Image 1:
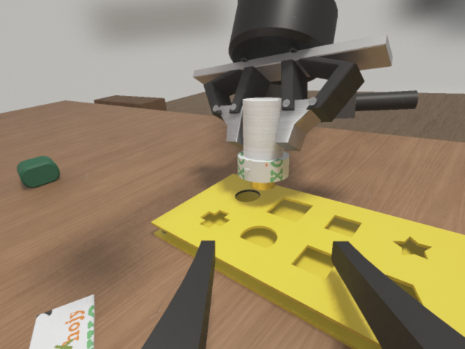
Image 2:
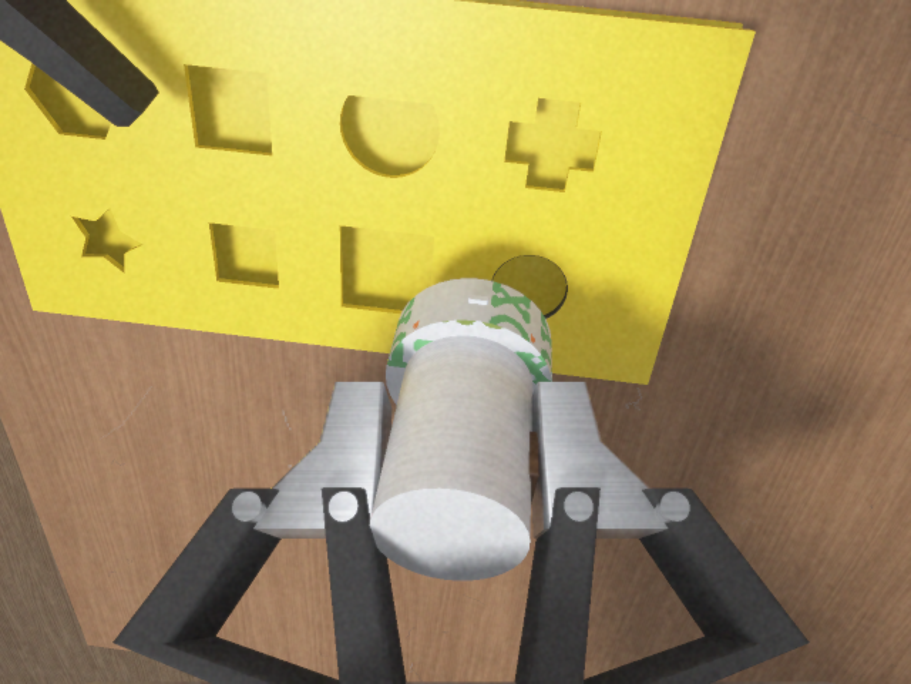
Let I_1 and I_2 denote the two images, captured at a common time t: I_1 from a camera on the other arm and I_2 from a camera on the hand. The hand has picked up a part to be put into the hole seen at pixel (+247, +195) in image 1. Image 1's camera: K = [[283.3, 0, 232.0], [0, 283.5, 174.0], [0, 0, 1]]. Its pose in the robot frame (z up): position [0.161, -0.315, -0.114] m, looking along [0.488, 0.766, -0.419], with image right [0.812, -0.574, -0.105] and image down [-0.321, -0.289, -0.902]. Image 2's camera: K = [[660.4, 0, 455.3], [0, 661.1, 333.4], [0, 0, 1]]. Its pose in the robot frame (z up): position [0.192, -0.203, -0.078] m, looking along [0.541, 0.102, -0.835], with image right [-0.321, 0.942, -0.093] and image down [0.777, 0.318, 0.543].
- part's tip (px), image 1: (262, 185)
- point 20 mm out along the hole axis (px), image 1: (245, 169)
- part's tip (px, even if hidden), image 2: (476, 317)
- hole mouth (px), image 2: (528, 289)
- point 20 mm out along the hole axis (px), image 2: (528, 338)
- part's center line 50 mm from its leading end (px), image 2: (452, 510)
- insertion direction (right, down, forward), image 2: [0.09, -0.54, 0.83]
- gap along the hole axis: 0.0090 m
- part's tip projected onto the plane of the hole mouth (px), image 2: (478, 297)
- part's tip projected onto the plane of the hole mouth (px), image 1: (263, 197)
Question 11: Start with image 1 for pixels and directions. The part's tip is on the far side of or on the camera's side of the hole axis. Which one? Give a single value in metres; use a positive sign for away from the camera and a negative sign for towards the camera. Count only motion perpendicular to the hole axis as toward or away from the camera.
-0.0043
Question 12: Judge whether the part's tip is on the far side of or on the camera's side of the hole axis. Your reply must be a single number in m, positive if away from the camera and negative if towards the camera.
-0.0043
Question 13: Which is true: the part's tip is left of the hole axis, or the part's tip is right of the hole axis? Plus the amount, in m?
right, 0.0108 m
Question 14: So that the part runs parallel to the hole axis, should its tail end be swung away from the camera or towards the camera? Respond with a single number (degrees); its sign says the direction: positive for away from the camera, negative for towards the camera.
-6
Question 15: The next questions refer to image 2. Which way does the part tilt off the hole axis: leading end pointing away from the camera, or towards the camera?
towards
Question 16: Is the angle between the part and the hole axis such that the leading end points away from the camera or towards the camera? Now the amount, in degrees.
towards, 7°
